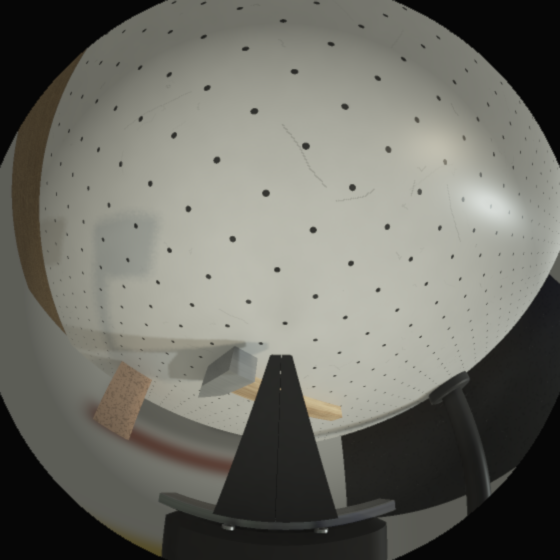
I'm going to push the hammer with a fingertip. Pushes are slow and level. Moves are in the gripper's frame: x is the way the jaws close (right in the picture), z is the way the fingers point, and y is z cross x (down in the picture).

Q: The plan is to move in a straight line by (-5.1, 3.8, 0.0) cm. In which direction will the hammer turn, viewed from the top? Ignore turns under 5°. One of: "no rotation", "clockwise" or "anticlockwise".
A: anticlockwise

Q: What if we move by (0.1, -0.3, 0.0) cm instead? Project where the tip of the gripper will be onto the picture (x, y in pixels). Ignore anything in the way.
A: (282, 354)

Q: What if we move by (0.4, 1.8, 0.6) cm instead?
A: (286, 364)

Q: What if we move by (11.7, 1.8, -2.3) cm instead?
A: (429, 378)

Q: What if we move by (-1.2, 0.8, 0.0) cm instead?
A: (263, 363)

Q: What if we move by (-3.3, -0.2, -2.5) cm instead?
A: (221, 386)
